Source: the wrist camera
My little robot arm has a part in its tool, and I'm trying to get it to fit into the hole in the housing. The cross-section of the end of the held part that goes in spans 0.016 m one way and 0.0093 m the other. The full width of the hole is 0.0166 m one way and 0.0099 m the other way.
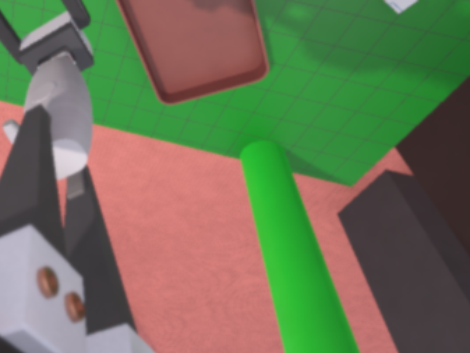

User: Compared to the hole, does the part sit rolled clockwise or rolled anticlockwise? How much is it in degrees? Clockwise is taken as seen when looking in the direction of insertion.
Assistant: 0°
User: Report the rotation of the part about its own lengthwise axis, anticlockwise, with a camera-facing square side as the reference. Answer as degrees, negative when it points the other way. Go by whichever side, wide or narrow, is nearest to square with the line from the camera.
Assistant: 31
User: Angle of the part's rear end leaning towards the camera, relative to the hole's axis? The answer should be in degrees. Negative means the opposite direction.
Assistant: 0
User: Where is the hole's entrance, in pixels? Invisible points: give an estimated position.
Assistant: [56, 61]
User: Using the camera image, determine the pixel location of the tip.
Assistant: [57, 66]
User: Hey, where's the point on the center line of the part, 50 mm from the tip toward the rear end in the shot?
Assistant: [58, 131]
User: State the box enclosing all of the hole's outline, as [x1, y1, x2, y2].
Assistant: [37, 45, 75, 76]
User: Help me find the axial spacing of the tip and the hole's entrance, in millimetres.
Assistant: 5.3 mm
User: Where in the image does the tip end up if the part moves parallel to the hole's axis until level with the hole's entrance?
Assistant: [56, 61]
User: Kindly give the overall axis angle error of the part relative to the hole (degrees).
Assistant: 0°
